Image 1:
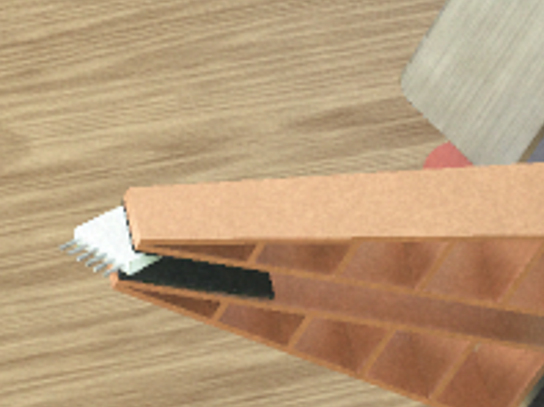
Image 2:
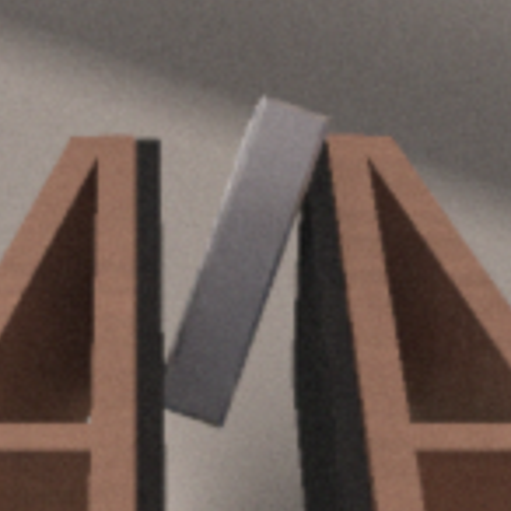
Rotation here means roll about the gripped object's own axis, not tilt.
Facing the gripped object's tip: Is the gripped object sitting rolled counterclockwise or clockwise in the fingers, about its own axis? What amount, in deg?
19.2 degrees counterclockwise
